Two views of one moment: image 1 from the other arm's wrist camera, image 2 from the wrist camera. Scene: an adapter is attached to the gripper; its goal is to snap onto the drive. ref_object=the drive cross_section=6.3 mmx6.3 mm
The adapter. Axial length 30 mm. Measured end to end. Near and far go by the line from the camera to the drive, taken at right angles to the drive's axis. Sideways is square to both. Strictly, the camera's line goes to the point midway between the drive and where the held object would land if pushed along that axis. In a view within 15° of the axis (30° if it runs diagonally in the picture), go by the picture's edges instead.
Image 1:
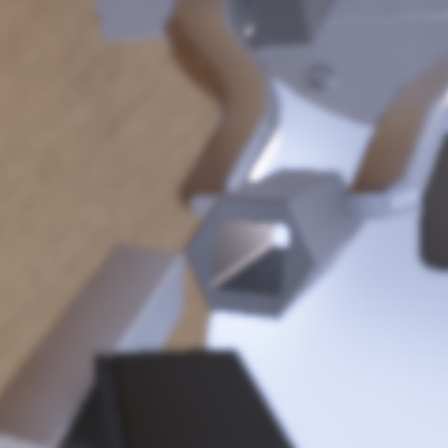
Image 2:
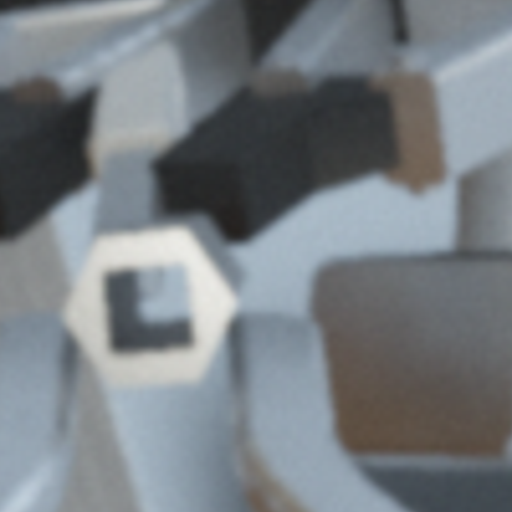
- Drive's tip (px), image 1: (153, 272)
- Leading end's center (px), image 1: (248, 258)
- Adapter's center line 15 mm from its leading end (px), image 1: (280, 236)
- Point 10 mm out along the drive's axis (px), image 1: (187, 223)
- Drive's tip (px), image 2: (125, 278)
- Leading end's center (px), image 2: (175, 281)
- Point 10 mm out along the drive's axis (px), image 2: (122, 318)
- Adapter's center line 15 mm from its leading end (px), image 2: (163, 294)
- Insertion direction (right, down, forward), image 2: [0.02, -0.39, 0.92]
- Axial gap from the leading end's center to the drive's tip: 11.6 mm
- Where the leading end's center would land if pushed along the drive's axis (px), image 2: (176, 236)
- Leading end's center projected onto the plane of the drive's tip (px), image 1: (213, 318)
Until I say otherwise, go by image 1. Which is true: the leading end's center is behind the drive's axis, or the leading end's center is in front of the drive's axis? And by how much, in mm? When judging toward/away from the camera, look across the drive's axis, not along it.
Behind, 0.8 mm
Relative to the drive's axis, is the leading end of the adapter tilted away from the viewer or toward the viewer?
Toward
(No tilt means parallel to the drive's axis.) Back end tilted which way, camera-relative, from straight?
Away from the camera.
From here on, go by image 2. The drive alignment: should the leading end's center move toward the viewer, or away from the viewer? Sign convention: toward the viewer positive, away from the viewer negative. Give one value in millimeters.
-4.7
